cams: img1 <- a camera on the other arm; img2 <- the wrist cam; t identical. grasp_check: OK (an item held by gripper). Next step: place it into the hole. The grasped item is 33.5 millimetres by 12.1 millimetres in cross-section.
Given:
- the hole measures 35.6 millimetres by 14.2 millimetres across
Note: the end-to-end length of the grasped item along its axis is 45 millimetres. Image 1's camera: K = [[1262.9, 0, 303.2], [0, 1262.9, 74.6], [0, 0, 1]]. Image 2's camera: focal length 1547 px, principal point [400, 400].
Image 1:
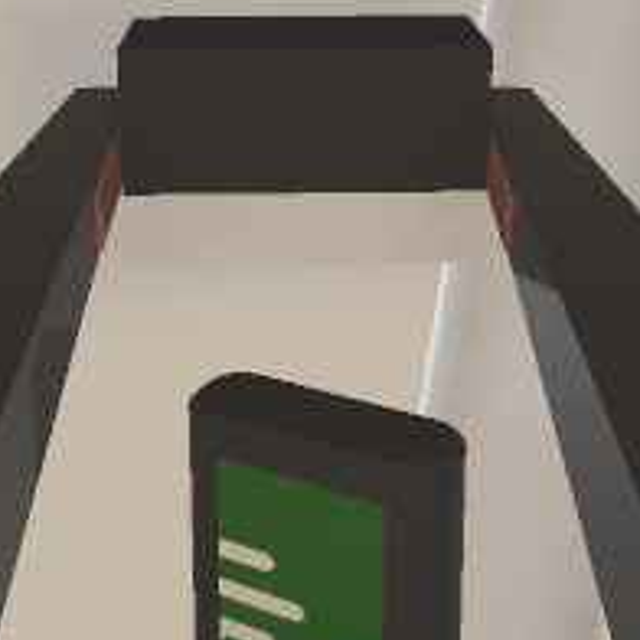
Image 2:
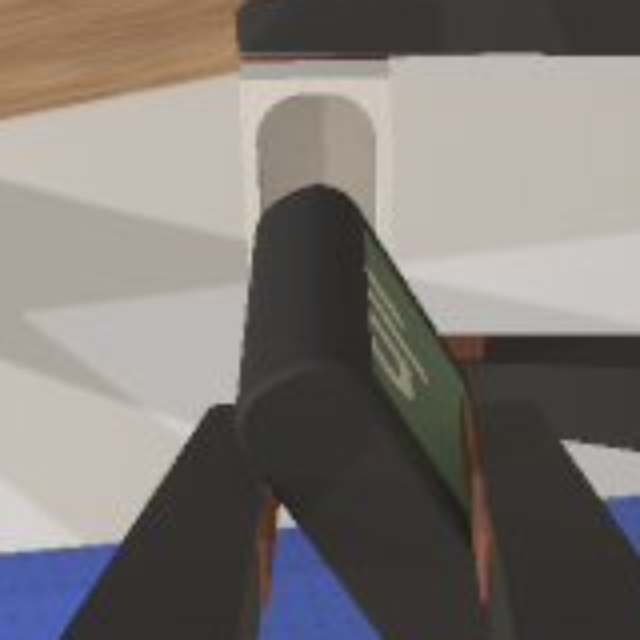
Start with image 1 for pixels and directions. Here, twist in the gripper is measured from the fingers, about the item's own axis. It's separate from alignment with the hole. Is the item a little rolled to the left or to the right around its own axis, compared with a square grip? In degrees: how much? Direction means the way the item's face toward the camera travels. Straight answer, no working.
Left, 30°
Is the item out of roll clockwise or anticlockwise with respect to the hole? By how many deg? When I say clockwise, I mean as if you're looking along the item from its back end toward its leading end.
Anticlockwise, 30°
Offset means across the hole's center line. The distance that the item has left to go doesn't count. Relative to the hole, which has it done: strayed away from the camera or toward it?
toward
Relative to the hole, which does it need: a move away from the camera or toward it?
away
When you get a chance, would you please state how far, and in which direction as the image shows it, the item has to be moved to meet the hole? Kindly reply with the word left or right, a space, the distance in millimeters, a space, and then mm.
left 2.1 mm
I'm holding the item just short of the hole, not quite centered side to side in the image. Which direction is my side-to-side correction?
Leftward.
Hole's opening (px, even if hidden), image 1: [304, 235]
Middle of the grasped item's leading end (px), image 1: [322, 415]
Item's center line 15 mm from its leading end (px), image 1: [323, 531]
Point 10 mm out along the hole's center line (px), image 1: [304, 316]
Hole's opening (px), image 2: [319, 235]
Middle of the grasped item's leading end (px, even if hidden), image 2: [365, 316]
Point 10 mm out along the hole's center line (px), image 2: [319, 266]
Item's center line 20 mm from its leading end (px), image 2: [370, 396]
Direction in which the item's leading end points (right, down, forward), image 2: [-0.04, -0.45, 0.89]
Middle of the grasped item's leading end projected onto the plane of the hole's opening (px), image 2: [361, 250]
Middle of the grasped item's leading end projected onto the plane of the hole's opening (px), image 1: [322, 251]
